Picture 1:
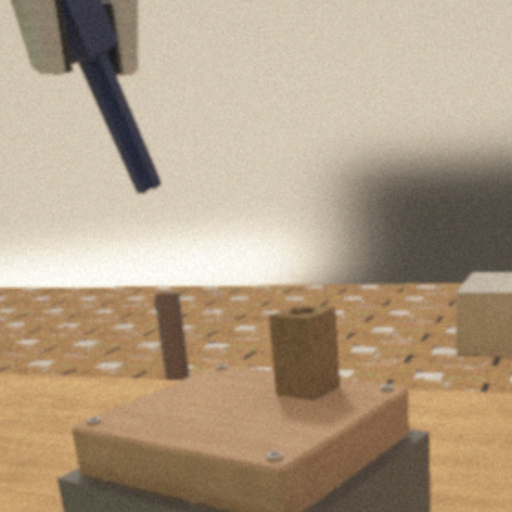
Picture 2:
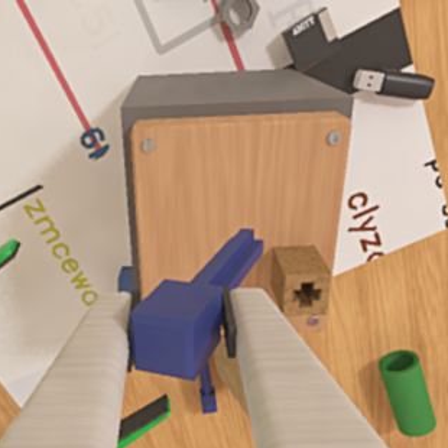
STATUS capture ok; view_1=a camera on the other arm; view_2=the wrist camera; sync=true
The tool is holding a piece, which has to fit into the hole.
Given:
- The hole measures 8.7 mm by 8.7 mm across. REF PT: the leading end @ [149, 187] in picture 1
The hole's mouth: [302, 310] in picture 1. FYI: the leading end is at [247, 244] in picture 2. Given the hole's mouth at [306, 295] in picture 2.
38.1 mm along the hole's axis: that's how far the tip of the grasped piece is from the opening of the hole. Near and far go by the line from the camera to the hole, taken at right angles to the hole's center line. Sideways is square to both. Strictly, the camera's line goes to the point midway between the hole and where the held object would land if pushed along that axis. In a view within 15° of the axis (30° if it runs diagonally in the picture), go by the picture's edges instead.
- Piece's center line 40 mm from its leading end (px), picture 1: [83, 37]
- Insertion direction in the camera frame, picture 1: [0.07, 0.93, 0.36]
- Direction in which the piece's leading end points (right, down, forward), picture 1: [0.28, 0.74, 0.62]
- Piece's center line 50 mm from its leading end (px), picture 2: [164, 345]
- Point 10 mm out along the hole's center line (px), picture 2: [313, 309]
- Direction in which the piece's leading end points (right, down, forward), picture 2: [0.39, -0.48, 0.78]
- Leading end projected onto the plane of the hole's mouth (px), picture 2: [232, 197]
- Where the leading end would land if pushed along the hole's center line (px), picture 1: [167, 321]
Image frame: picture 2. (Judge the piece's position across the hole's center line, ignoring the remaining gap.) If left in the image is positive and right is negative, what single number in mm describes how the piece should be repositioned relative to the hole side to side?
-8.7 mm
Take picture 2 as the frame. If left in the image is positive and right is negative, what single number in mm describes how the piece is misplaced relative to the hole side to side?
+8.7 mm
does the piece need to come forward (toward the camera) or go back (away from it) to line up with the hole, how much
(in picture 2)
back, 39.3 mm
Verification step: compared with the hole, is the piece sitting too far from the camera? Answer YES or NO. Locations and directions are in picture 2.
NO
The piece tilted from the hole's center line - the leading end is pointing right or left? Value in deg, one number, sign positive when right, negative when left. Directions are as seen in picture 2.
+20
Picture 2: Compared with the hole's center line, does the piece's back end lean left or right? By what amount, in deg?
Left, 20°
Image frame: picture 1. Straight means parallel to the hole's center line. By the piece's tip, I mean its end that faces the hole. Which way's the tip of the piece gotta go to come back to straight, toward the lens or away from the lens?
Toward
